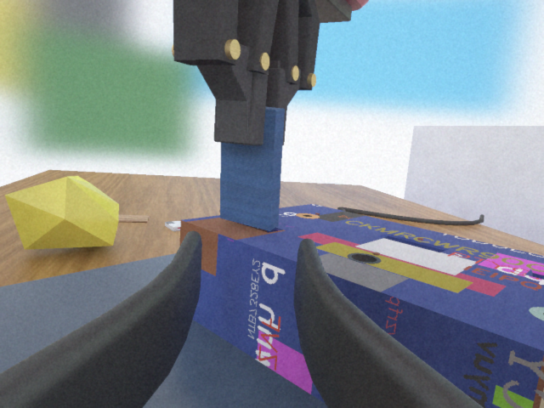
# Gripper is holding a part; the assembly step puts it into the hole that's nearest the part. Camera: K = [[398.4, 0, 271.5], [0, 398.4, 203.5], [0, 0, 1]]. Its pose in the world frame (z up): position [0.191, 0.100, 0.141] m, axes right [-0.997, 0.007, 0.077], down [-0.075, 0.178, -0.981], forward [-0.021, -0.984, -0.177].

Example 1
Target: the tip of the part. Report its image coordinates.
(248, 222)
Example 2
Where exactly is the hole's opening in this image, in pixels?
(253, 224)
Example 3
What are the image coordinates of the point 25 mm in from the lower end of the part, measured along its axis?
(250, 150)
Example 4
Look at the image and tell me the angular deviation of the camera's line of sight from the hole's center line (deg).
77°
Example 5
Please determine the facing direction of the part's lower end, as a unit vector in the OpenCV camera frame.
[-0.05, 0.94, 0.33]
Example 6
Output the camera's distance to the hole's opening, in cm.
14.2 cm
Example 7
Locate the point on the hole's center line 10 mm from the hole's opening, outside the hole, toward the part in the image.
(255, 196)
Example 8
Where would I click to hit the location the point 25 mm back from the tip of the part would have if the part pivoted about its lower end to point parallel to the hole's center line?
(253, 148)
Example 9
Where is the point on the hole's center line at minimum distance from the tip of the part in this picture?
(254, 219)
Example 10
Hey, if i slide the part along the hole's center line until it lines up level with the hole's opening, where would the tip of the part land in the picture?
(248, 227)
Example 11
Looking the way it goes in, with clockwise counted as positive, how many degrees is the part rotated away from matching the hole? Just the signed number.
-15
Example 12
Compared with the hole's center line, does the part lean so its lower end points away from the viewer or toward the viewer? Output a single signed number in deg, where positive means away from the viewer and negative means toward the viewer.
9
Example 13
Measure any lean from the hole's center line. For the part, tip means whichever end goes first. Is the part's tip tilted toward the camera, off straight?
No.
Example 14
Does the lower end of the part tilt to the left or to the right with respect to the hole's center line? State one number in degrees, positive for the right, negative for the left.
2
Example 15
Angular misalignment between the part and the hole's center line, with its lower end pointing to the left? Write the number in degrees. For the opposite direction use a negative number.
-2
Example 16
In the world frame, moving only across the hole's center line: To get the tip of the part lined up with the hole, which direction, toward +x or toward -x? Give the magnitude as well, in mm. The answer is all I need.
-x, 1.6 mm
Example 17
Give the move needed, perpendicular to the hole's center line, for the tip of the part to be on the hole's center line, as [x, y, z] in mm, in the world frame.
[-1.6, -5.5, 0.0]
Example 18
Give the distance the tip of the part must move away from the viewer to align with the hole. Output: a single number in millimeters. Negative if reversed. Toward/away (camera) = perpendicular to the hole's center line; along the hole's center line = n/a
5.4
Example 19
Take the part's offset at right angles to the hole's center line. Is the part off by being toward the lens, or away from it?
Toward the lens, 5.4 mm.
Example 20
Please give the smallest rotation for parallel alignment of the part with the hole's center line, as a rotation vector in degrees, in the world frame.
[9, -2, 0]
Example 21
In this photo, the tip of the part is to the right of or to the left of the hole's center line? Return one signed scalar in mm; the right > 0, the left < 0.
-1.8
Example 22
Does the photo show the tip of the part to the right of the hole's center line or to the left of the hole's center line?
left
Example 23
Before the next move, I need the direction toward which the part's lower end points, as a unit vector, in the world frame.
[-0.03, -0.16, -0.99]
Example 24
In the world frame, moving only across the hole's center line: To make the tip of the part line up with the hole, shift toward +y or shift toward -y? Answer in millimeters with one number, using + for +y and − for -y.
-5.5
